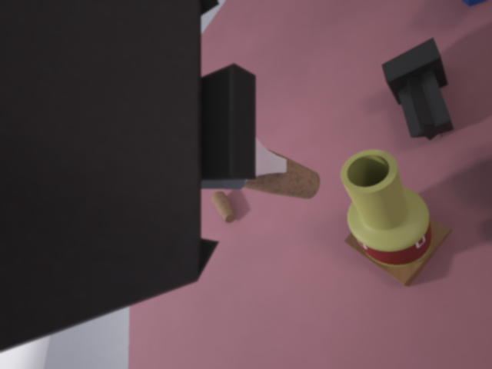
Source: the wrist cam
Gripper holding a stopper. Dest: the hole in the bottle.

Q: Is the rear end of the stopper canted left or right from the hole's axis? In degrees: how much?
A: 27.6° left
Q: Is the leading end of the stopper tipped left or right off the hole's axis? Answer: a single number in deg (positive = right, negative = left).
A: 27.6
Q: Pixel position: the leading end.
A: (309, 185)
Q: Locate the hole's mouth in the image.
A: (367, 170)
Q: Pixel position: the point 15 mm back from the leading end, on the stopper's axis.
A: (286, 177)
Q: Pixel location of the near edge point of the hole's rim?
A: (376, 184)
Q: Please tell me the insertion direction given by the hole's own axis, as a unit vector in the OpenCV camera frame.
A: [0.55, 0.51, 0.67]
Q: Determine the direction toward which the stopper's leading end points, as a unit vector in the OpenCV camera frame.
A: [0.87, 0.23, 0.45]
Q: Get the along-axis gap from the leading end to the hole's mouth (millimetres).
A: 11.8
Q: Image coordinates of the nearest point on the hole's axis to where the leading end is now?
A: (361, 156)
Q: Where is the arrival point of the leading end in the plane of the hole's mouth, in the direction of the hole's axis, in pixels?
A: (317, 196)
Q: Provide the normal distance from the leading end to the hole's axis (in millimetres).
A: 27.7
